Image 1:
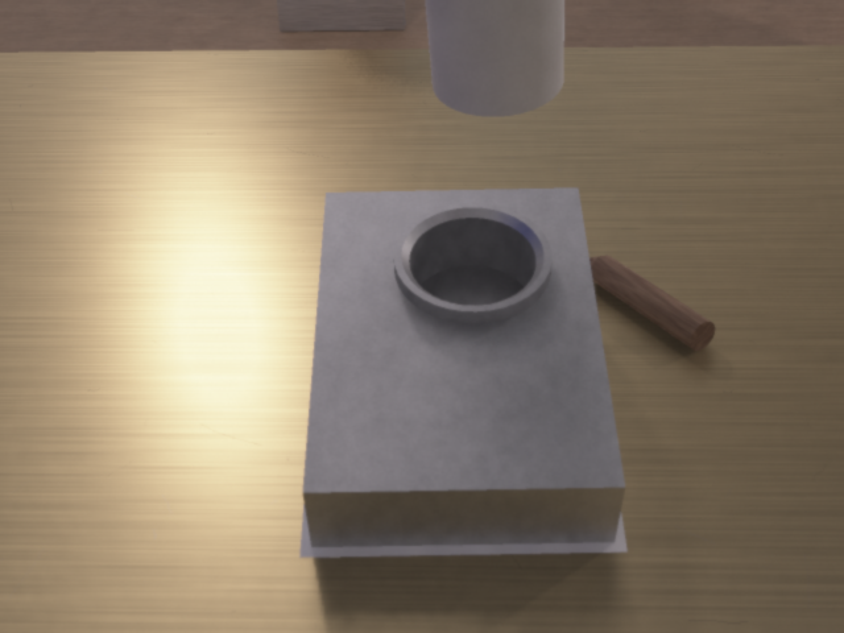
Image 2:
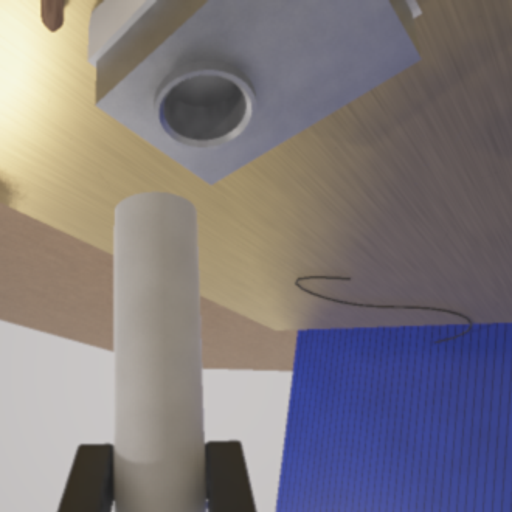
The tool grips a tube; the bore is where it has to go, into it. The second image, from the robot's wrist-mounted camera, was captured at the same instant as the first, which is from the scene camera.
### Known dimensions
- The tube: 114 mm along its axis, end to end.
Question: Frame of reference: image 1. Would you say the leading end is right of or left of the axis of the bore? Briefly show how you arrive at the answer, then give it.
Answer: Leading end at [497, 80], bore at [472, 254]
Gap along the axis ≈ 34.4 mm
Pushed straight in, it lands at [493, 198]
Its miss has a component of 19.4 px right
Scale that way ≈ 4.21 px/mm
Offset = 19.4 / 4.21 = 4.6 mm
=> Right

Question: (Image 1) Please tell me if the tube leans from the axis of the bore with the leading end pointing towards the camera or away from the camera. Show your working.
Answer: Leading end at [497, 80]
10 mm back along its center line: [496, 39]
If it were straight, that would be at [499, 41]
The difference has a component of 1.4 px away from the camera
At about 2.59 px/mm, that's 1.4 / 2.59 = 0.5 mm
Its rear end leans asin(0.5 / 10) = 3° that way, so its leading end points towards the camera
=> Towards

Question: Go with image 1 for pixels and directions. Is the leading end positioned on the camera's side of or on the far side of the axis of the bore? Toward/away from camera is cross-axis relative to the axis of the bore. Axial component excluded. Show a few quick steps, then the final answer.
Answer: Image 1: leading end at [497, 80], bore at [472, 254]
Image 2: leading end at [155, 214], bore at [205, 114]
Let g be the gap along the axis, d the offset away from image 1's camera, and s the offset to the right in image 1
s ≈ 4.6 mm
In image 1 it looks 38.7 mm out along the axis: 0.73 g + 0.69 d - 0.01 s = 38.7
In image 2 it looks -19.0 mm across the axis (right is positive): -0.81 d - 0.58 s = -19.0
Solving: g = 34.0 mm, d = 20.2 mm
=> Far side

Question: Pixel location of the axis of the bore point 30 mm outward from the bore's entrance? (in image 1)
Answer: [474, 151]

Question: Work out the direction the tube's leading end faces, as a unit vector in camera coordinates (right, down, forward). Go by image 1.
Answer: [0.08, 0.73, 0.68]

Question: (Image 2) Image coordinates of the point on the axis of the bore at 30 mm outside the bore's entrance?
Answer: [208, 186]

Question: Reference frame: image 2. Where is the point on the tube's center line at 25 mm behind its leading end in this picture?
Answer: [157, 281]

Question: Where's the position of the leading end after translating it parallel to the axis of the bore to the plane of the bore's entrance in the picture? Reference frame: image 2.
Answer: [155, 134]

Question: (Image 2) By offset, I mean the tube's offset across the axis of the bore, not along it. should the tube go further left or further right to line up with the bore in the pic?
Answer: further right
